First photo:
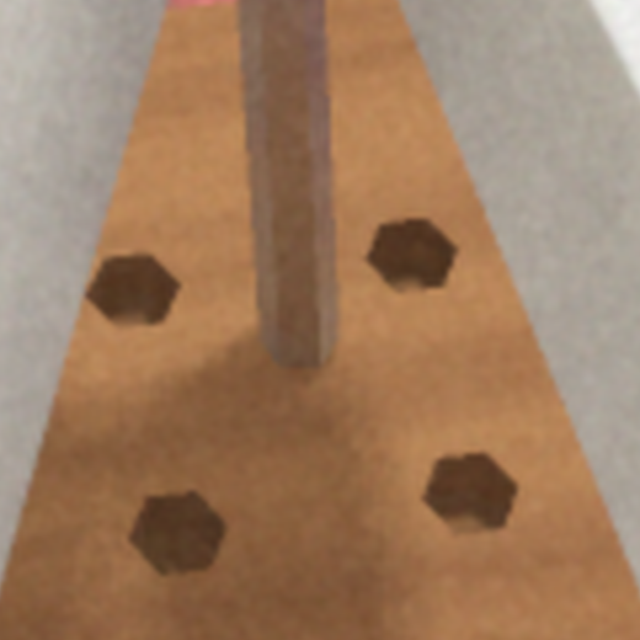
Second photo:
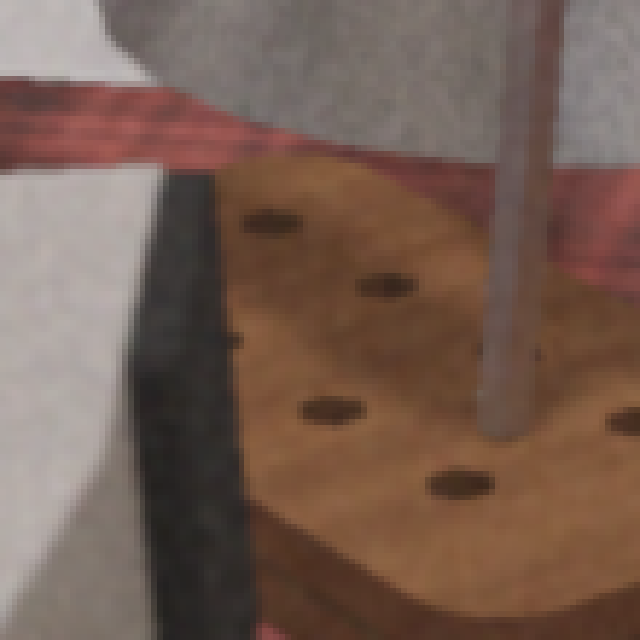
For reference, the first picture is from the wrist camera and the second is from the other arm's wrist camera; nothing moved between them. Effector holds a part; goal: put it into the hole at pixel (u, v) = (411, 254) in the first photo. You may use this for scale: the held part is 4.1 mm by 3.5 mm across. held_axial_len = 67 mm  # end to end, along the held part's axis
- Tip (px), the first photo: [299, 340]
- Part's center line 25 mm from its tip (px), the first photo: [282, 30]
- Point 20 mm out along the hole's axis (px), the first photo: [440, 19]
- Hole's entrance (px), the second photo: [459, 484]
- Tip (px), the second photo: [502, 428]
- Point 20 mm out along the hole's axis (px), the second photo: [455, 194]
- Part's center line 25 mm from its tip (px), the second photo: [532, 69]
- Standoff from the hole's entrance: 0.3 mm
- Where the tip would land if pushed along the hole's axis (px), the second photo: [502, 432]
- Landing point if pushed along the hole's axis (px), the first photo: [299, 344]
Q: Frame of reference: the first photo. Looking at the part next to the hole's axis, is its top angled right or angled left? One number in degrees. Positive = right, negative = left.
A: -4.8
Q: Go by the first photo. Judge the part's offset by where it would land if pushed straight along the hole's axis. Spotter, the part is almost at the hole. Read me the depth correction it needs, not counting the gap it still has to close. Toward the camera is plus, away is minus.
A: -6.1 mm
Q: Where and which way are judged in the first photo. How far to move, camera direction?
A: 6.1 mm away from the camera.
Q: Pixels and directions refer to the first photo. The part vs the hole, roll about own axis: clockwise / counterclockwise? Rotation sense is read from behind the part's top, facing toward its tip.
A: Clockwise
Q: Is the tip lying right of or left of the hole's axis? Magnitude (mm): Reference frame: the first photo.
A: Left, 5.2 mm
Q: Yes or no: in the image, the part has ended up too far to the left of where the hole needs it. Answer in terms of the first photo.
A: Yes
